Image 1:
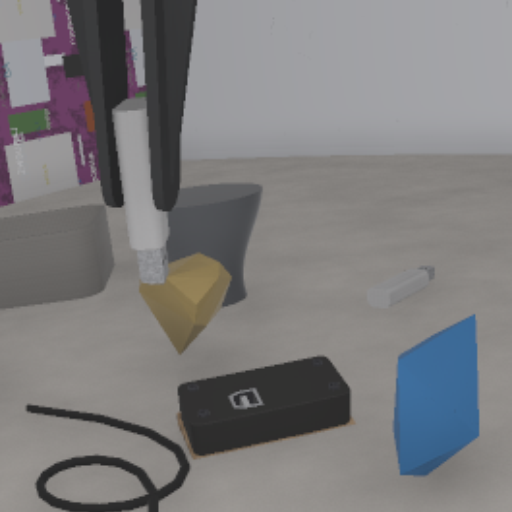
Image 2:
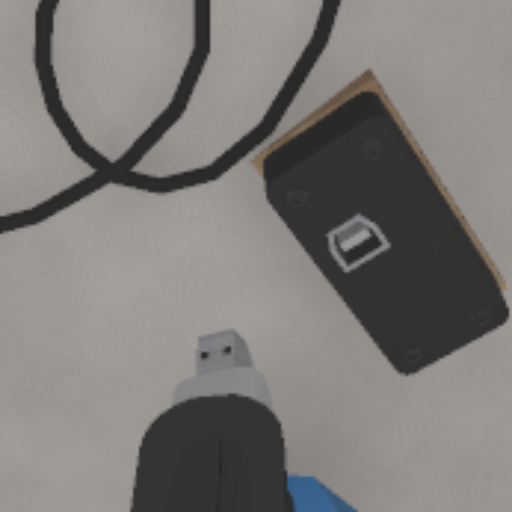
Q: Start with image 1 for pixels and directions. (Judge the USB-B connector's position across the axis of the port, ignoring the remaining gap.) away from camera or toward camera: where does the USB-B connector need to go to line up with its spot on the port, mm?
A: away from camera, 20 mm
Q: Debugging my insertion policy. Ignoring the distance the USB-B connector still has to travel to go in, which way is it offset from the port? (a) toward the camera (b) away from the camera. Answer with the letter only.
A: a
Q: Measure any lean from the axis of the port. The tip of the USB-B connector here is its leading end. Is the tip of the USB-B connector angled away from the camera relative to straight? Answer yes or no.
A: yes
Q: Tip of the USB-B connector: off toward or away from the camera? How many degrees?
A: Away, 1.5°
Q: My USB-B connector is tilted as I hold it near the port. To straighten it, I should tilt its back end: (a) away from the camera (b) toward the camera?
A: a
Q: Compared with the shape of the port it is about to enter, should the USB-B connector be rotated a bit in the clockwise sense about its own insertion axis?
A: No
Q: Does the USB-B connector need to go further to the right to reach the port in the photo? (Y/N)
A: Y
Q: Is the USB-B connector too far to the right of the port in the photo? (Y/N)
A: N
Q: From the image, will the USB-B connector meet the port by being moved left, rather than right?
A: No
